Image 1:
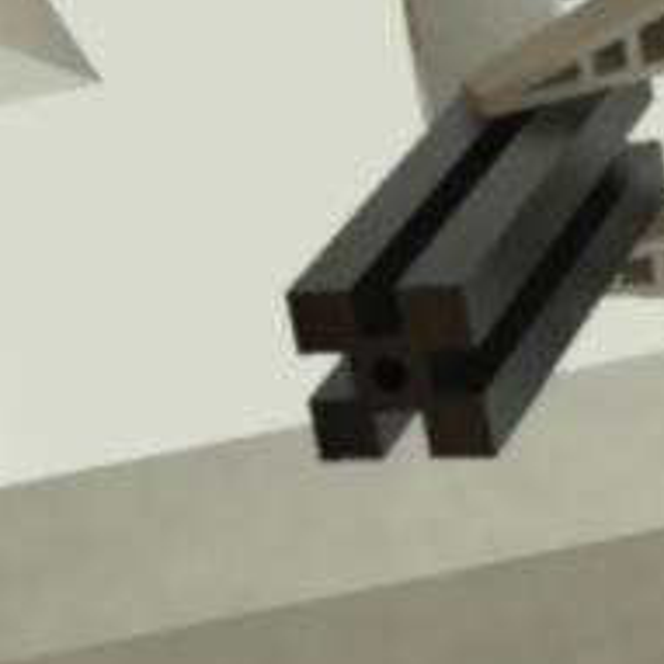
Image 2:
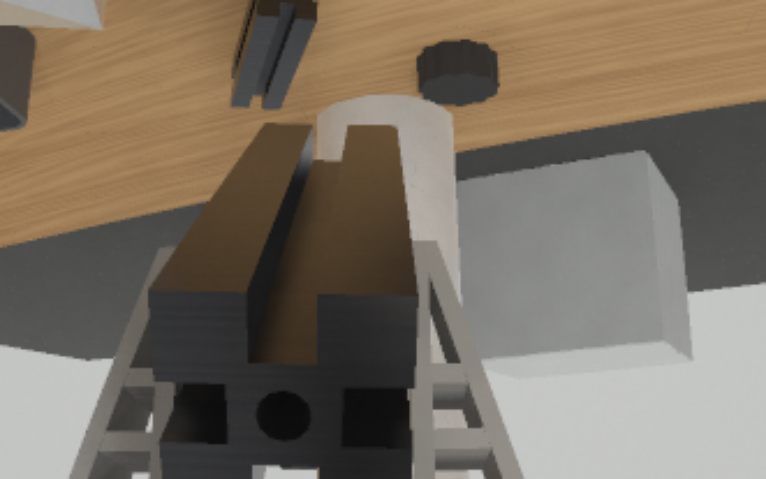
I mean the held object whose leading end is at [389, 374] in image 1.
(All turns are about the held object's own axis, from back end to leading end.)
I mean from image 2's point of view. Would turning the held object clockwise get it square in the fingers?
No

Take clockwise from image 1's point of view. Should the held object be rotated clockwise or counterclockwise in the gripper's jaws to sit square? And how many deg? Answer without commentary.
3° clockwise

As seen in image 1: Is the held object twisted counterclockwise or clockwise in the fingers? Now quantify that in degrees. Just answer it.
3° counterclockwise
